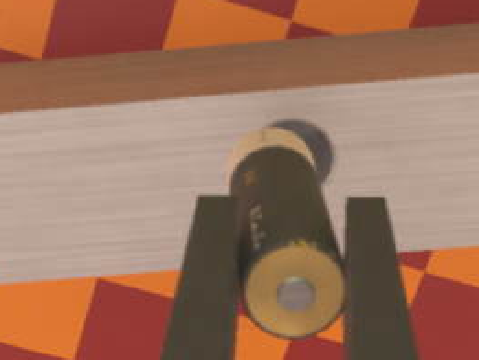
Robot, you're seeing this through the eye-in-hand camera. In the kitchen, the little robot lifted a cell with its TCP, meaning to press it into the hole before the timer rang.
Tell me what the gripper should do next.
Tilt the cell's back end 4° left and 6° away from the camera, pivoting on its tip. Shift the cell 0.004 m right and 0.006 m away from the camera. Then push it straight in.
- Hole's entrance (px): [291, 160]
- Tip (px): [270, 168]
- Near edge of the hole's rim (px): [290, 122]
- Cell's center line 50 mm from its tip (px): [295, 291]
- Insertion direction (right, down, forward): [-0.01, -0.50, 0.87]
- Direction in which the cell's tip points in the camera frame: [-0.07, -0.41, 0.91]
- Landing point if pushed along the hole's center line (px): [269, 127]
